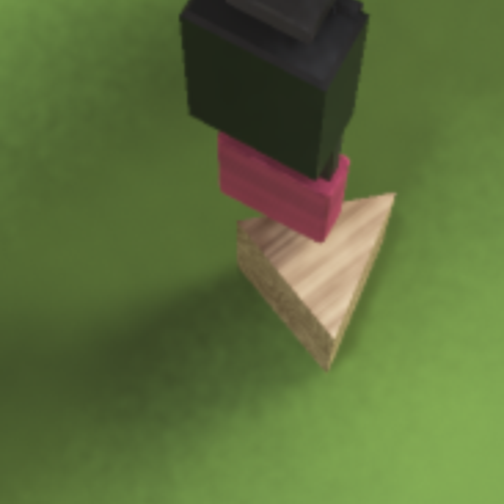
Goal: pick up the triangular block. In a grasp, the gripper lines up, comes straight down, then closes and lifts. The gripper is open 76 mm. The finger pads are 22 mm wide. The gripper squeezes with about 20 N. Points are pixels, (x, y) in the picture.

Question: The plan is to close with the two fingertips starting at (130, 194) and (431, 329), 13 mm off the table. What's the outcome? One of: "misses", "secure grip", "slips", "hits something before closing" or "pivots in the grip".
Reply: secure grip
